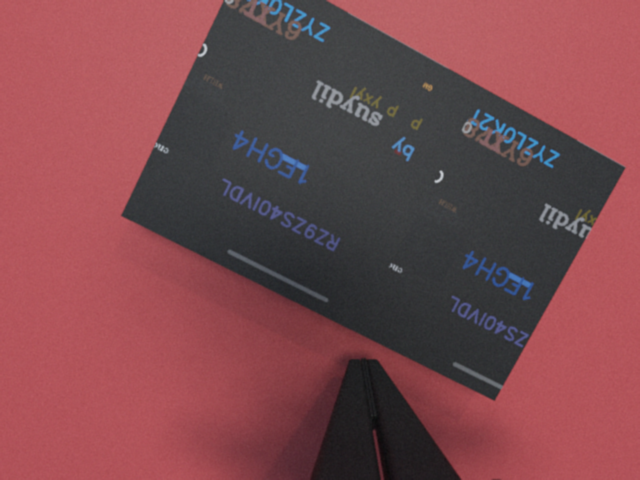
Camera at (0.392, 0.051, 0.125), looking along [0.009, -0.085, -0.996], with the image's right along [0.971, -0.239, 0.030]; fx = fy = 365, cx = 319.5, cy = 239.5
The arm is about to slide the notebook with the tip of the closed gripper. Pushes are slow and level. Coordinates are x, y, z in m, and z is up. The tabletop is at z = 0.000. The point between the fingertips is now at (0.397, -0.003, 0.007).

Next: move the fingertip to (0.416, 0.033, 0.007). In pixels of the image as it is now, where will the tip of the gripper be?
(393, 246)

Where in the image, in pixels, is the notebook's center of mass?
(374, 192)

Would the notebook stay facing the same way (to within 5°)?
No.
